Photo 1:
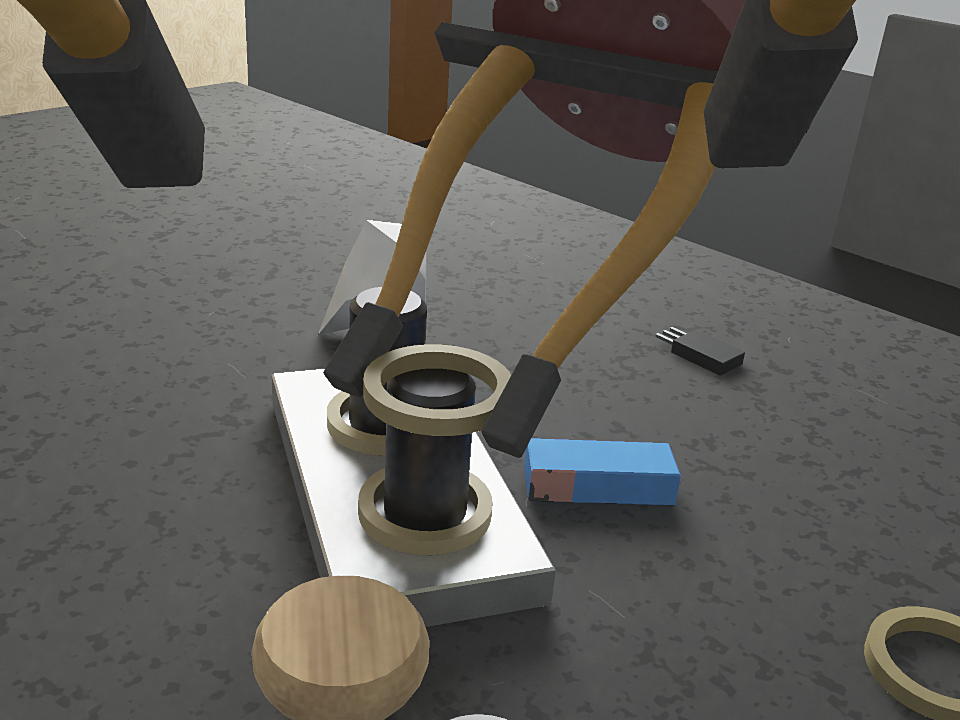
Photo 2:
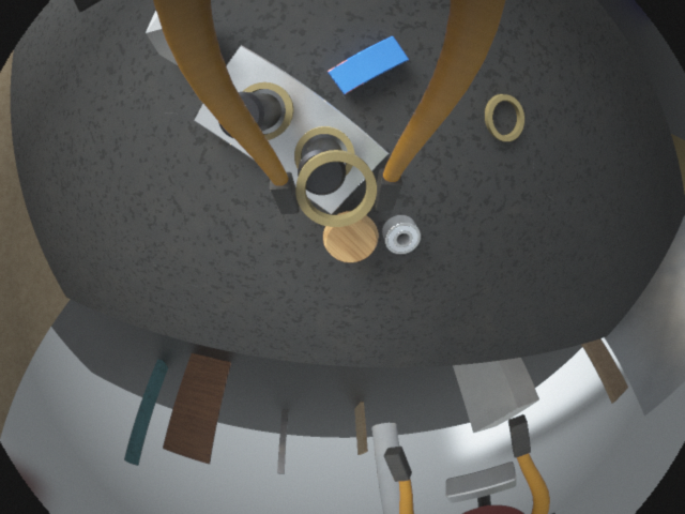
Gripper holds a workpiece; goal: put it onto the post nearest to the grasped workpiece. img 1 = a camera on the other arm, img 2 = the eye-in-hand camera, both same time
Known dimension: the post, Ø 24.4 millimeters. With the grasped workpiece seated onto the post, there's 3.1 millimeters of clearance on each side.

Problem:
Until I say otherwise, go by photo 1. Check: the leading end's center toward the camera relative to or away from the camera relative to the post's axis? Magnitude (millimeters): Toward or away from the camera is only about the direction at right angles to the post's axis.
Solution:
Toward, 10.2 mm

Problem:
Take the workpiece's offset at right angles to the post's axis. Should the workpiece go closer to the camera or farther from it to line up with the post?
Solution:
Farther

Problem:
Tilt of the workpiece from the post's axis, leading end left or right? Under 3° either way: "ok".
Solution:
ok
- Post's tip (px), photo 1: (431, 377)
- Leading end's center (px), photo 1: (438, 396)
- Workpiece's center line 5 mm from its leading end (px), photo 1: (438, 380)
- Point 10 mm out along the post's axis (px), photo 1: (433, 345)
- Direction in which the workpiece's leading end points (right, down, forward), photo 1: [-0.07, 0.87, 0.48]
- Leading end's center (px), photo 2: (336, 188)
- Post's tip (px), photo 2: (321, 174)
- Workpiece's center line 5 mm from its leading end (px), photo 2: (336, 191)
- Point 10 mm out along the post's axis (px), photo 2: (320, 180)
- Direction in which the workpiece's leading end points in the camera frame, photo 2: [-0.03, -0.59, 0.81]
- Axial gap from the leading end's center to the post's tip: 0.2 mm
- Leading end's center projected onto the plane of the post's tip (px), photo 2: (336, 188)
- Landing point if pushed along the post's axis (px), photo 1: (438, 396)
